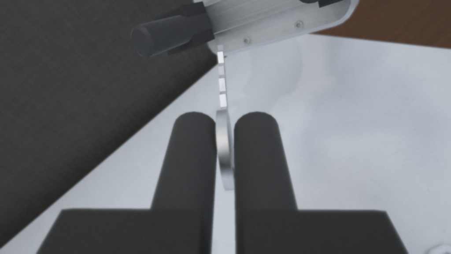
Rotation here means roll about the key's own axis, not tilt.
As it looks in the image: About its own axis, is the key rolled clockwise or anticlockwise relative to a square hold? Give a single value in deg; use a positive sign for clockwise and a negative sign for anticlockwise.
-6
